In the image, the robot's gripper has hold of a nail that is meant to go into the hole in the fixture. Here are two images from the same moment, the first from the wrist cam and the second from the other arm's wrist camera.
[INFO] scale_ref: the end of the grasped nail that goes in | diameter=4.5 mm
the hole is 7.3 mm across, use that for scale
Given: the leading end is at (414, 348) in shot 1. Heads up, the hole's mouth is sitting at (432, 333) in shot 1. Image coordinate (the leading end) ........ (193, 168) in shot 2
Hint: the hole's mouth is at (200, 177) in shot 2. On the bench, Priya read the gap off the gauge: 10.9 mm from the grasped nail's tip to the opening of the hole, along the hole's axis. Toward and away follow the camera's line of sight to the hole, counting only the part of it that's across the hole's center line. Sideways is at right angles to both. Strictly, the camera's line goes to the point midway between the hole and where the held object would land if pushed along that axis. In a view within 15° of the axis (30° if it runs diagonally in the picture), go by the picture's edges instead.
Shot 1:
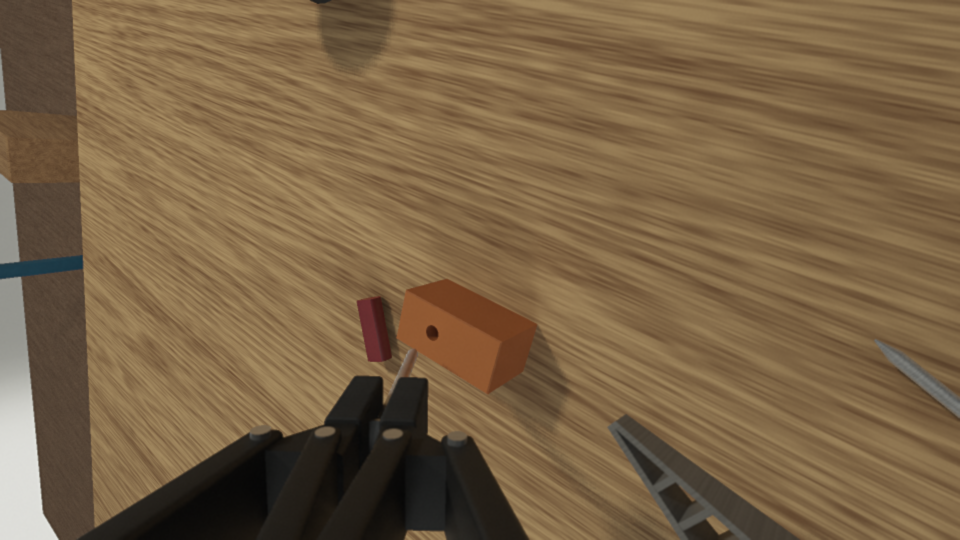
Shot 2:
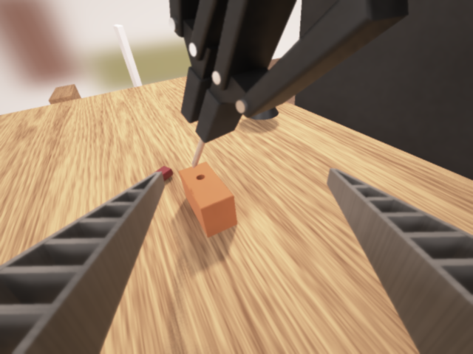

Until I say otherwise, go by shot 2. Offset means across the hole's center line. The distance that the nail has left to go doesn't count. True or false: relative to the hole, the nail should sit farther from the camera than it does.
True
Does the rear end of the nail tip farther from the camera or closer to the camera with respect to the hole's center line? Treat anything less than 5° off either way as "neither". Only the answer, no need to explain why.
closer
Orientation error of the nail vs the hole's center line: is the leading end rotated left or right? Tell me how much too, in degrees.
left, 16°
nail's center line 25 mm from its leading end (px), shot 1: (405, 370)
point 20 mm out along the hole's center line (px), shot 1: (400, 345)
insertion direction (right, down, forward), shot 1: [0.56, -0.16, 0.81]
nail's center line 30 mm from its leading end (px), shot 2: (200, 146)
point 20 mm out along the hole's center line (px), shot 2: (195, 156)
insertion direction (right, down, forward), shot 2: [0.09, 0.79, 0.60]
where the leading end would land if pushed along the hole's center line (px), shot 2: (195, 179)
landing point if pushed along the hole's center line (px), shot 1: (431, 342)
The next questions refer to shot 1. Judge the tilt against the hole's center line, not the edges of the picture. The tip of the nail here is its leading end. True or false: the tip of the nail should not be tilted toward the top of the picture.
True
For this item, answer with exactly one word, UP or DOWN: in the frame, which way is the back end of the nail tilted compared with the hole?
DOWN
